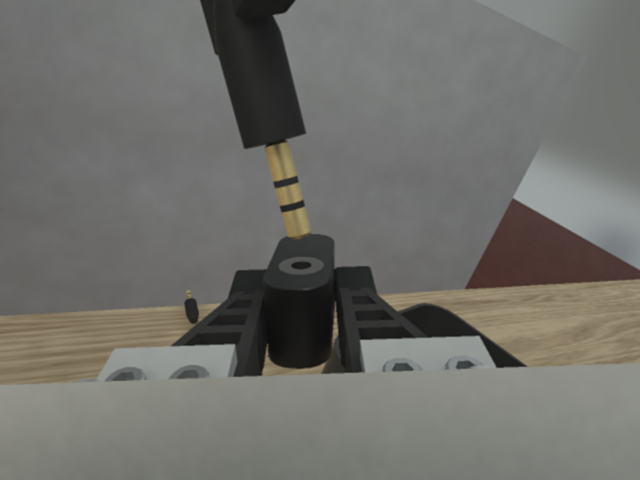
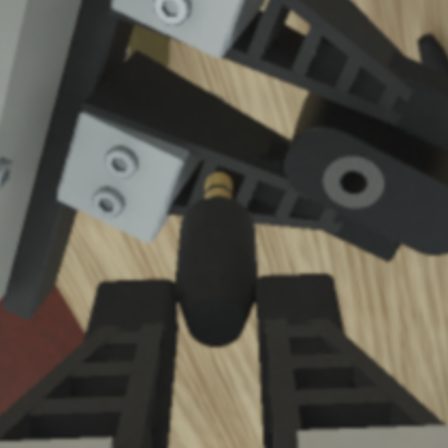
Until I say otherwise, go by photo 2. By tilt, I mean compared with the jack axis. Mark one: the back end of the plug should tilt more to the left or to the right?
left

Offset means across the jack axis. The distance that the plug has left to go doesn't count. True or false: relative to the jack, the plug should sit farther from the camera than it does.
True

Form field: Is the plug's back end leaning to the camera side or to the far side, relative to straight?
The back end leans 12° to the camera side.

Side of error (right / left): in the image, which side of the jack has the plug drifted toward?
Left

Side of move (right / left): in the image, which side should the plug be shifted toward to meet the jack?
Right
